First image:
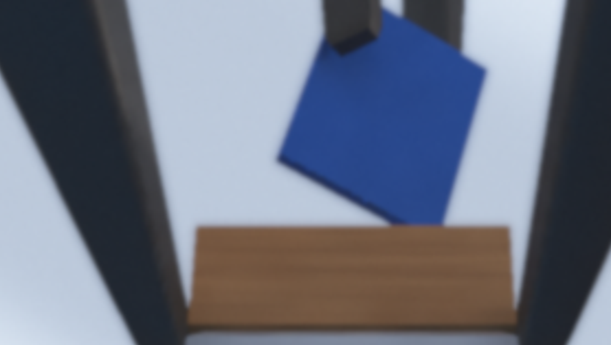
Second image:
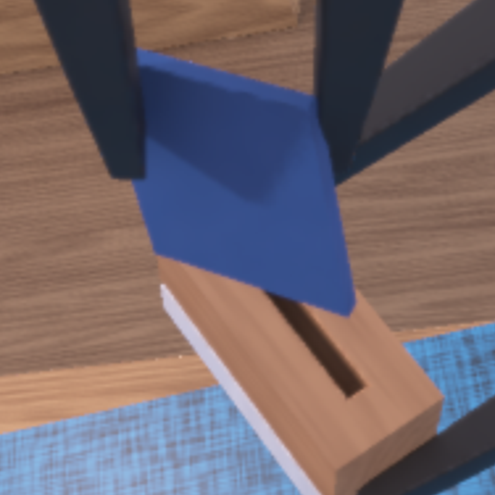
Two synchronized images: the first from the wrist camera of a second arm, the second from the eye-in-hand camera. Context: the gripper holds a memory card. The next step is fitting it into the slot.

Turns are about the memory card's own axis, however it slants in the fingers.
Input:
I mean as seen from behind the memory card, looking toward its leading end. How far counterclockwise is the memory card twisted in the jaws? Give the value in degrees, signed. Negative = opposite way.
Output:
-29
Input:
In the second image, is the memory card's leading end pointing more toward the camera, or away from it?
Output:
away
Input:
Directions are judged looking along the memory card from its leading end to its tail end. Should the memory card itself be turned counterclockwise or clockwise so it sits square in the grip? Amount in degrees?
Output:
clockwise, 29 deg
